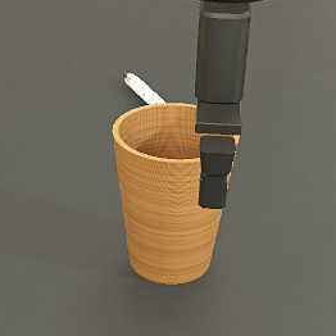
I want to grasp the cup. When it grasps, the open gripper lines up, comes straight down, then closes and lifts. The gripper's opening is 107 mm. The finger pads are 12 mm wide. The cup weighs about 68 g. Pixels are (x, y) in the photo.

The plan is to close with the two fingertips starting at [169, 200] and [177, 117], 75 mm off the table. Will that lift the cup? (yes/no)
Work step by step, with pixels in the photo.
Way in: clear.
The fingers overlap it by 22 mm from their tips.
Width at the pads: 74 mm
Once gripped, the pads press on it about 5° from head-on.
Weight: about 68 g
Center of mass: [172, 201], 2 mm horizontally from the middle of where it's gripped
The pads can hold that.
Answer: yes
